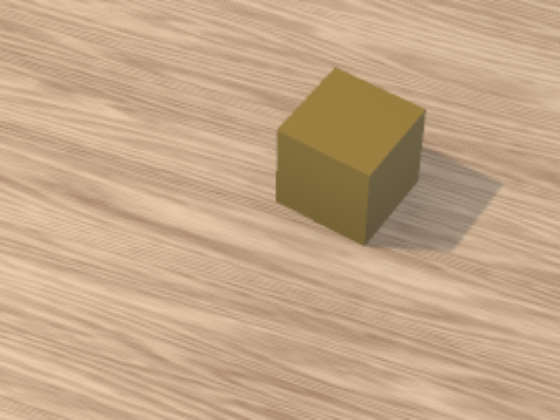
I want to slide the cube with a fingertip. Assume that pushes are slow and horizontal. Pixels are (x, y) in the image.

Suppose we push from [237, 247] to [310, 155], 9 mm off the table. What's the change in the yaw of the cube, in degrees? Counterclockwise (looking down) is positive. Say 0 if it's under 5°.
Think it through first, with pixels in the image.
In the image, it goes mostly up.
The center of mass is at [349, 156]. Projected to the push's height, it's at [348, 176].
The push's line passes left of the center of mass.
Pushing up, left of the center of mass, turns it clockwise.
Answer: -28
